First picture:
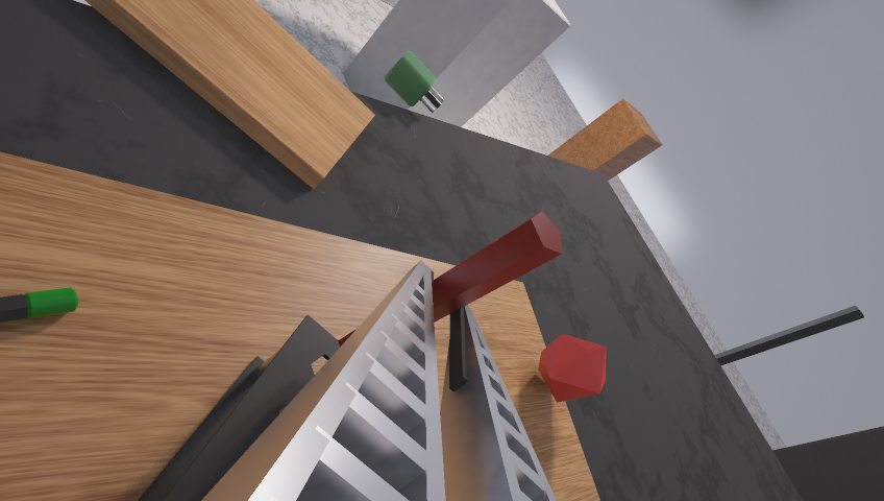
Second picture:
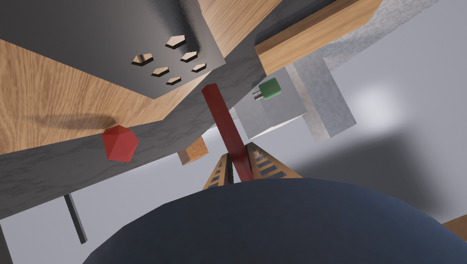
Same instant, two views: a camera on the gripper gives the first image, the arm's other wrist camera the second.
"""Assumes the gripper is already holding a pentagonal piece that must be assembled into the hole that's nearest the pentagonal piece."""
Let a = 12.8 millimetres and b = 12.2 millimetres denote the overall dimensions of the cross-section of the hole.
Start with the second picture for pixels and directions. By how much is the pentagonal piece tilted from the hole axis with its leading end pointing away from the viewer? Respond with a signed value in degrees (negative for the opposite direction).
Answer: 5

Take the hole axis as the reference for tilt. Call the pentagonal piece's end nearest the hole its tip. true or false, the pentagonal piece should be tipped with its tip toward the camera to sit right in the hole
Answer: true

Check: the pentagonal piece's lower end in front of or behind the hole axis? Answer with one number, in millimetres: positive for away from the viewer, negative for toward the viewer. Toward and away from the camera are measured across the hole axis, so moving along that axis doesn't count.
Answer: 5

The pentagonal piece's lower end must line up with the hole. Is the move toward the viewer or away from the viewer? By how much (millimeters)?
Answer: 5 mm toward

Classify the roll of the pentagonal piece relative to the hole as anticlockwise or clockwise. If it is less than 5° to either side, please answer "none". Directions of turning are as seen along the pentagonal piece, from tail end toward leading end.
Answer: none

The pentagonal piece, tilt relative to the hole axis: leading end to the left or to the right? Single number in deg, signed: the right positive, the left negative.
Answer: 0
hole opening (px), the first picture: (326, 370)
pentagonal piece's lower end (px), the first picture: (352, 347)
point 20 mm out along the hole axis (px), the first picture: (354, 352)
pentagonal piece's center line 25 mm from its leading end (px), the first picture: (389, 325)
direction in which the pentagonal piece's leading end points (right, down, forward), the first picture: [-0.65, 0.44, 0.62]
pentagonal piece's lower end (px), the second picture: (209, 87)
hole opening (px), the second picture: (199, 68)
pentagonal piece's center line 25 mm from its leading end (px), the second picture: (222, 117)
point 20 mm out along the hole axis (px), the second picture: (210, 92)
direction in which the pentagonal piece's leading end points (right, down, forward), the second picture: [-0.40, -0.90, 0.19]
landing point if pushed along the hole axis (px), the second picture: (201, 70)
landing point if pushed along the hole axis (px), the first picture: (332, 360)

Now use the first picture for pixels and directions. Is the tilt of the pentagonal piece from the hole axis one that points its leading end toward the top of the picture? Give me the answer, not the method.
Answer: yes
